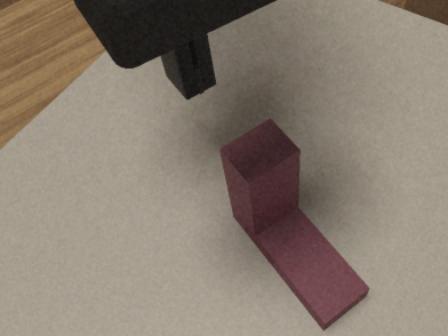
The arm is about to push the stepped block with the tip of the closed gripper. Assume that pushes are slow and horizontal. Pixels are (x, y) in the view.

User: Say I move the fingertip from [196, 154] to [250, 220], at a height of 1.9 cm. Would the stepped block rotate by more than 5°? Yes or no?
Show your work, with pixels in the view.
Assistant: In the view, it goes mostly down.
The center of mass is at [278, 213]. Projected to the push's height, it's at [279, 217].
The push's line passes left of the center of mass.
Pushing down, left of the center of mass, turns it counterclockwise.
Answer: Yes
